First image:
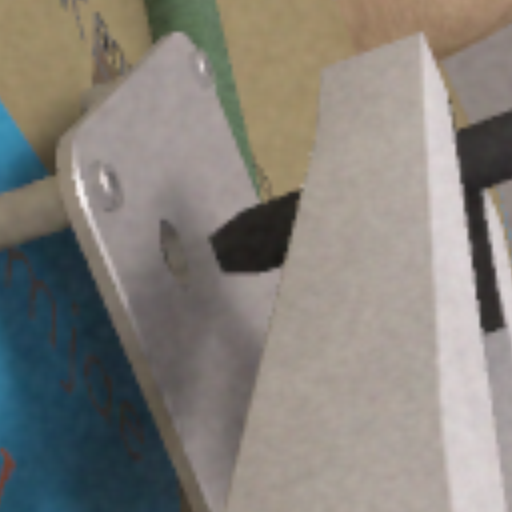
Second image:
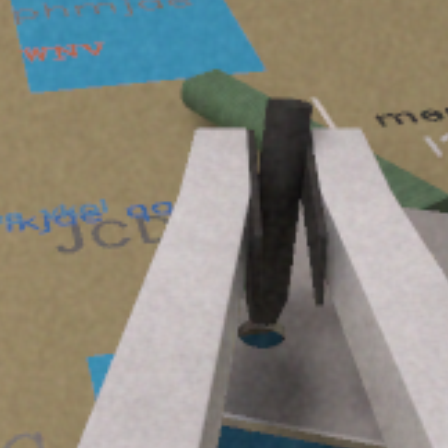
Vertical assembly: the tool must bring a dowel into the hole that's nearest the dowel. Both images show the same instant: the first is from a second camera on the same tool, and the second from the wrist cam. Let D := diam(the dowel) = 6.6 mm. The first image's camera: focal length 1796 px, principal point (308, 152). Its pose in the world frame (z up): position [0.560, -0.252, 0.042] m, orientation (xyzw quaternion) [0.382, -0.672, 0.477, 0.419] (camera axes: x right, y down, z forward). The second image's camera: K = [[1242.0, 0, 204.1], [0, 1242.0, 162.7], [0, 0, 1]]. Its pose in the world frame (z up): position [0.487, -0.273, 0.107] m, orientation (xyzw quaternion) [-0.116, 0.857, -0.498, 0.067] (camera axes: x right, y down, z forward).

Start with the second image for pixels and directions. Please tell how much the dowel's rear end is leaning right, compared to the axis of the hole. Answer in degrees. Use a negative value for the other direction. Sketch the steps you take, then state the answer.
Leading end at (263, 320)
30 mm back along its center line: (287, 125)
If it were straight, that would be at (268, 144)
The difference has a component of 18.8 px right
At about 7.15 px/mm, that's 18.8 / 7.15 = 2.6 mm
Its rear end leans asin(2.6 / 30) = 5° that way, so its leading end points left
So: 5

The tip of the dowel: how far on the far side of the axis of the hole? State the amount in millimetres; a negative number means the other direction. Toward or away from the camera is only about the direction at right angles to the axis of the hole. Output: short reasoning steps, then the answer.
The second image: leading end at (263, 320), hole at (262, 332)
The first image: leading end at (215, 255), hole at (174, 254)
Let g be the gap along the axis, d the offset away from the second image's camera, and s the offset to the right in the second image
s ≈ 0.1 mm
In the second image it looks 1.9 mm out along the axis: 0.79 g + 0.61 d = 1.9
In the first image it looks 3.8 mm out along the axis: 0.96 g + 0.25 d + 0.12 s = 3.8
Solving: g = 4.7 mm, d = -3.0 mm
So: -3.0

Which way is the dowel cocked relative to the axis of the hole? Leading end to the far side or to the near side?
Near side

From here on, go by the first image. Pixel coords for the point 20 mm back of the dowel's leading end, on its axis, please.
(403, 185)

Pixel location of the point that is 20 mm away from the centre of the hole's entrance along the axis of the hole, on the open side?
(359, 191)

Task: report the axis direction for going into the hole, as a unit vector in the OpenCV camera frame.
[-0.93, 0.32, 0.20]

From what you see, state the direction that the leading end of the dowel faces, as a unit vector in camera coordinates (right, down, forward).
[-0.93, 0.35, -0.08]

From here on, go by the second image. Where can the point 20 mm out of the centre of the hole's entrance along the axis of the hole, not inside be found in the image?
(265, 222)

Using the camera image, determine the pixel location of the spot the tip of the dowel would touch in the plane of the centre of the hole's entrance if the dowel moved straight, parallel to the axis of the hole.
(262, 345)

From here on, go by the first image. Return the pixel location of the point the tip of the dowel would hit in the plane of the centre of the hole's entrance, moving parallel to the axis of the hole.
(172, 270)

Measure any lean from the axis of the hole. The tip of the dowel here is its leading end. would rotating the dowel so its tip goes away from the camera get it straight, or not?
yes

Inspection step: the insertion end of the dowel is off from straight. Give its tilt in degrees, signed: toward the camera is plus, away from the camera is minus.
16°
